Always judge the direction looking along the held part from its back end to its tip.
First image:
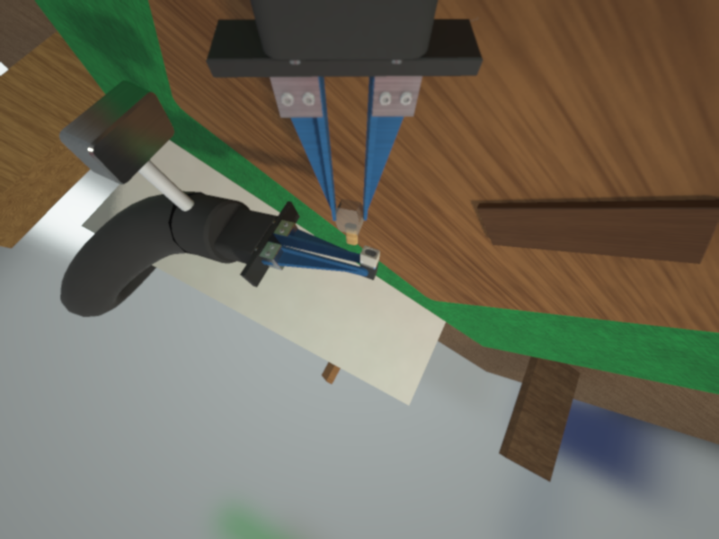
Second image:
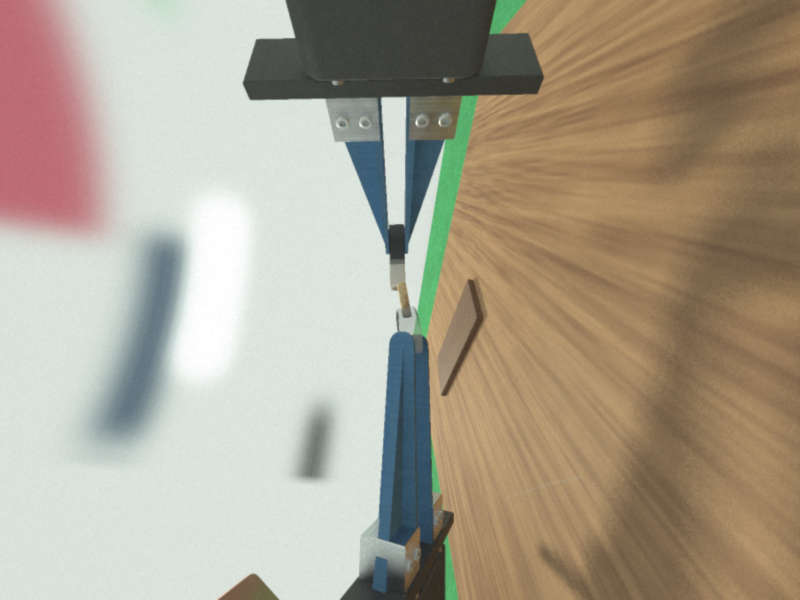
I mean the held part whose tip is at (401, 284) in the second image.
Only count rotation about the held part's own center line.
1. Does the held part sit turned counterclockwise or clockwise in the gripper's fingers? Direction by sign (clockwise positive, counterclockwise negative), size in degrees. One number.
20

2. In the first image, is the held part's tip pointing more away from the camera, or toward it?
Away
